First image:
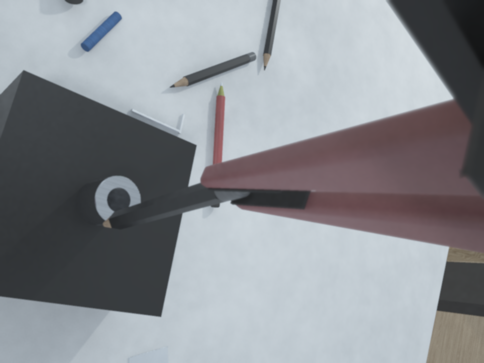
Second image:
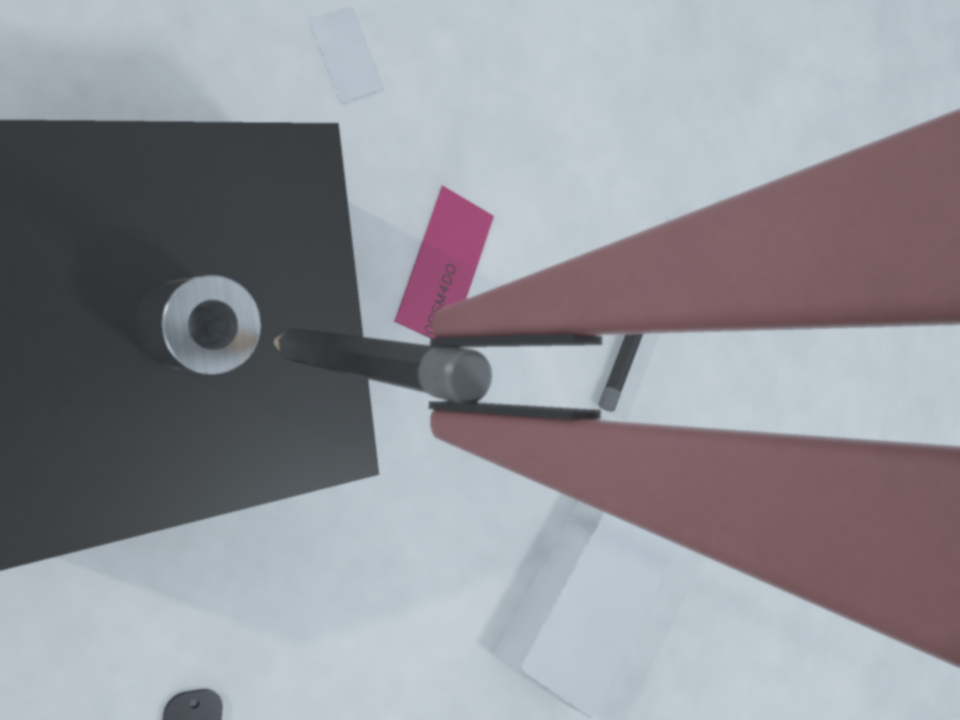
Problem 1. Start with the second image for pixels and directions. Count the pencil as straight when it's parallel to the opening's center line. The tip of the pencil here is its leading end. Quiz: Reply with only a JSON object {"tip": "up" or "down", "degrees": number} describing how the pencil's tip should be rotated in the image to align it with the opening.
{"tip": "down", "degrees": 2}
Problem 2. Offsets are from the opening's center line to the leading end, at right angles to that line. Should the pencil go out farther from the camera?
No
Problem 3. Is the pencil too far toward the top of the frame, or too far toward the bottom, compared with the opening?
Too far toward the bottom
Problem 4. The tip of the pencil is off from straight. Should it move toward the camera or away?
toward
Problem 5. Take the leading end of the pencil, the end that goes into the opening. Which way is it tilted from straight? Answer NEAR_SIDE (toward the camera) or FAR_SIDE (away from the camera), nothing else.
FAR_SIDE
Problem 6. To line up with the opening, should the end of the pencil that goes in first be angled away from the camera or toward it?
toward
